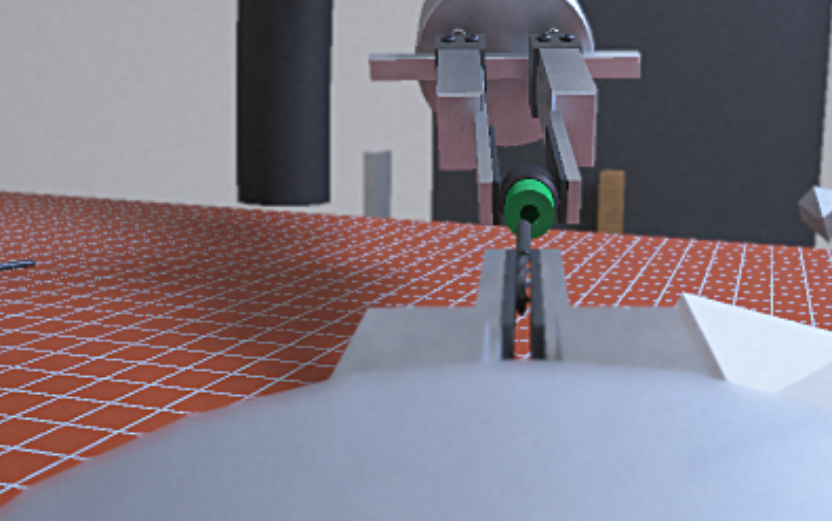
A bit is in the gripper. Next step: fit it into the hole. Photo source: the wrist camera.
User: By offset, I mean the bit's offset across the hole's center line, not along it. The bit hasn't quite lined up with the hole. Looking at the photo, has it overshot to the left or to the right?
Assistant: It has overshot to the left.
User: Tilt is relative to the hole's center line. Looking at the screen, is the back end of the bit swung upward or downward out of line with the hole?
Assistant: downward
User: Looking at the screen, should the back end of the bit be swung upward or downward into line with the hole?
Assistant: upward
